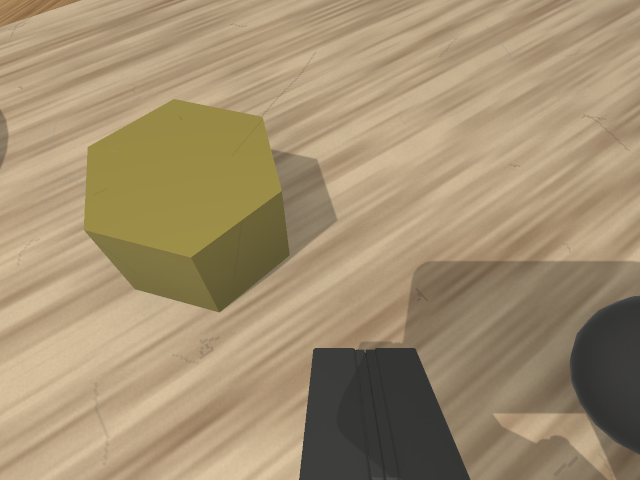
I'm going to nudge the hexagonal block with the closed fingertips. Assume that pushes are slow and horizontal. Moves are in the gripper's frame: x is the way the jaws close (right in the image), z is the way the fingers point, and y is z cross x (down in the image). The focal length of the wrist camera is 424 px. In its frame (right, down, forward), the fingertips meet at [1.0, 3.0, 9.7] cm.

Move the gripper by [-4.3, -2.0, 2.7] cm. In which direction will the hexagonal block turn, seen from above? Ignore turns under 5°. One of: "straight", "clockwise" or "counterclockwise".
clockwise

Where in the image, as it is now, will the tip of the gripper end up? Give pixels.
[196, 243]

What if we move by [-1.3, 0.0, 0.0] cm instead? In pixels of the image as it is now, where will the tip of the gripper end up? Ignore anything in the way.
[306, 369]

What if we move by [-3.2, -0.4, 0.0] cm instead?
[223, 353]

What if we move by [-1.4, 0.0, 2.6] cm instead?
[305, 308]
